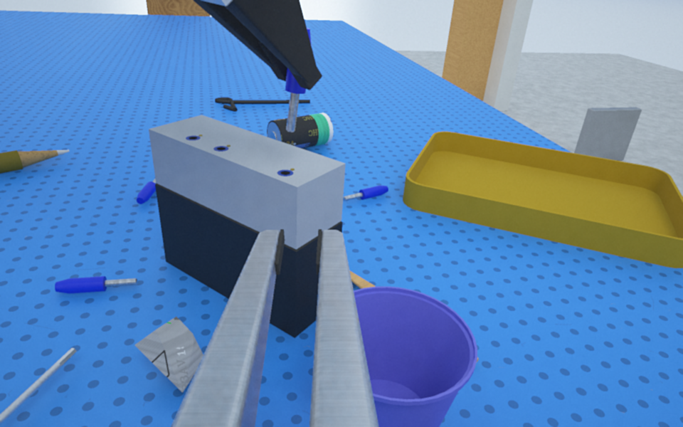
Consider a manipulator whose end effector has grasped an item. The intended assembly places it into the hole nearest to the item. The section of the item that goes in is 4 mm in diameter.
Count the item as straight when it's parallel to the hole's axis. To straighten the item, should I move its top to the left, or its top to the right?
Top to the left

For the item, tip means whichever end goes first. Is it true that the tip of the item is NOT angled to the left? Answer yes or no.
no

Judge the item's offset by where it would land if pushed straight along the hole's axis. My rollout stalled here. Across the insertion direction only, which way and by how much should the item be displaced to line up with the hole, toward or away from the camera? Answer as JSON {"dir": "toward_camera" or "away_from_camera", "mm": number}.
{"dir": "away_from_camera", "mm": 3.6}

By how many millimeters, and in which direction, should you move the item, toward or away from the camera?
3.6 mm away from the camera

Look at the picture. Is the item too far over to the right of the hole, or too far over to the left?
right

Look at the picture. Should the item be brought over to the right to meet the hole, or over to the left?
left
